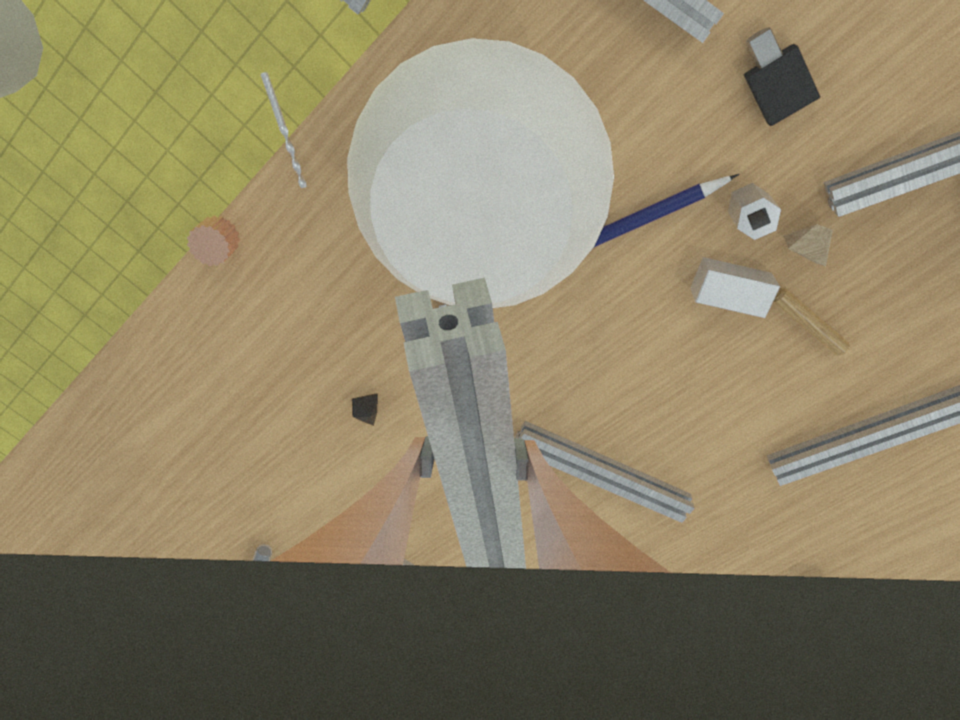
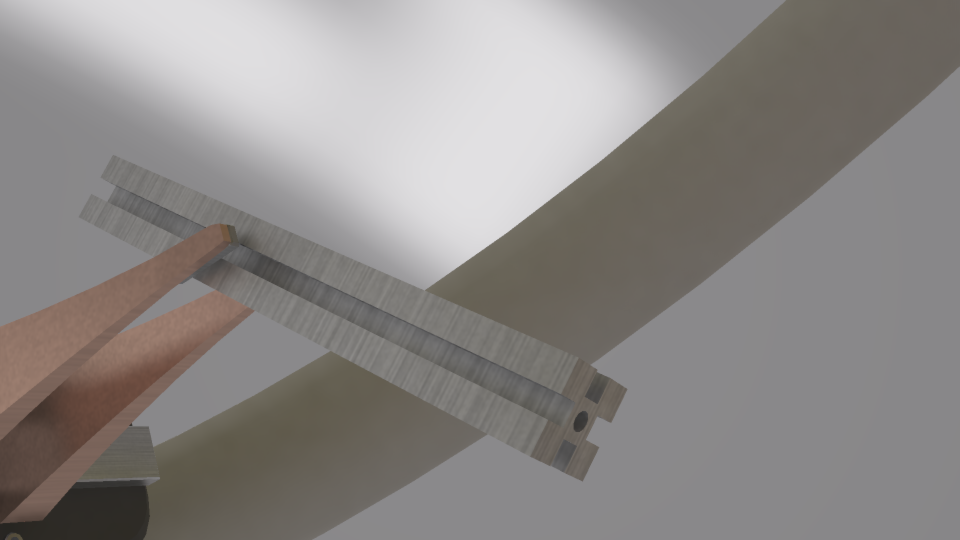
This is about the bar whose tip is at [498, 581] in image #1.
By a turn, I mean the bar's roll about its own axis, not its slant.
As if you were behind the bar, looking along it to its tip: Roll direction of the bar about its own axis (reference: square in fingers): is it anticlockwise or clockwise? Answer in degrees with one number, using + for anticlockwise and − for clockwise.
+13
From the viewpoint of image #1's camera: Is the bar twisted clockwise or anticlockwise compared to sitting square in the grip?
anticlockwise
